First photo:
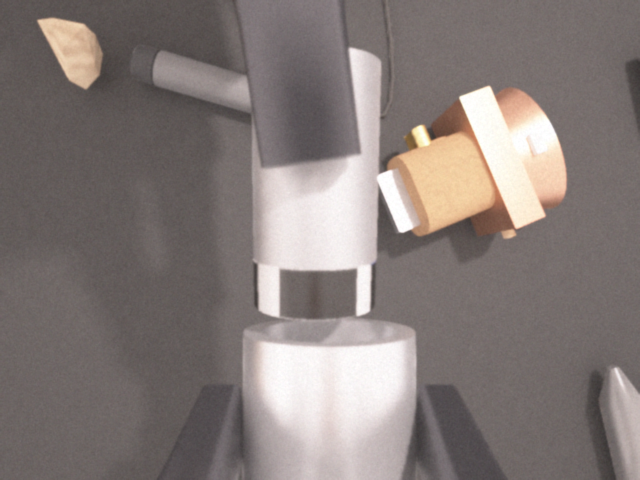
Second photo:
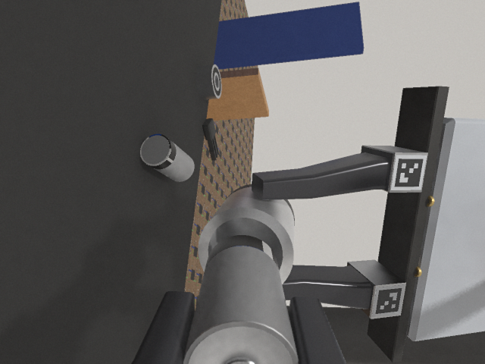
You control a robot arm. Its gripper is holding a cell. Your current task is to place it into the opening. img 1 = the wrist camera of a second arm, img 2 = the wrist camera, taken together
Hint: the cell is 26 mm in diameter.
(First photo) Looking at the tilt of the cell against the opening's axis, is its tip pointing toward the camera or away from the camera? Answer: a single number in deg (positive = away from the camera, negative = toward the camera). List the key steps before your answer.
If it were straight, the cell would be seen about 84° from end-on
It's seen about 75° from end-on
Its back end leans 84 - 75 = 9° toward the camera, so its tip points away from the camera
Answer: +9
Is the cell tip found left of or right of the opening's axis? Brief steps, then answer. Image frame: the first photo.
Tip at (314, 303), opening at (329, 329)
Gap along the axis ≈ 5.6 mm
Pushed straight in, it lands at (314, 329)
Its miss has a component of 14.5 px left
Scale that way ≈ 4.63 px/mm
Offset = 14.5 / 4.63 = 3.1 mm
Answer: left
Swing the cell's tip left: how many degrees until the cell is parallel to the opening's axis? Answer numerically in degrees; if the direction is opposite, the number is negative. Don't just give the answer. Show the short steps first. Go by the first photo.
Tip at (314, 303)
20 mm back along its center line: (315, 211)
If it were straight, that would be at (314, 211)
The difference has a component of 0.9 px right
At about 4.67 px/mm, that's 0.9 / 4.67 = 0.2 mm
Its back end leans asin(0.2 / 20) = 1° that way, so its tip points left
Answer: -1
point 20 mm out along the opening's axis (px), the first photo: (329, 237)
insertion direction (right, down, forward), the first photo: [0.00, 1.00, -0.03]
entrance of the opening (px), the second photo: (244, 253)
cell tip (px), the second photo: (242, 268)
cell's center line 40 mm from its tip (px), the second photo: (241, 343)
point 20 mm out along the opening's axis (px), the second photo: (235, 279)
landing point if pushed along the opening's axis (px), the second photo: (244, 261)
